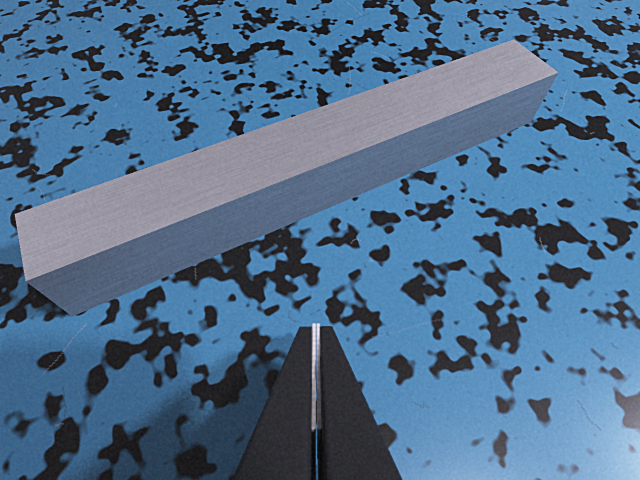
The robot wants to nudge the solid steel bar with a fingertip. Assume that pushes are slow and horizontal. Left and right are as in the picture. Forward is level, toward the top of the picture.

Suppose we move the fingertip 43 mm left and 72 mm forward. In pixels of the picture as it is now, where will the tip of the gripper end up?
(189, 140)

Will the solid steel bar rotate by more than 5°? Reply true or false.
true
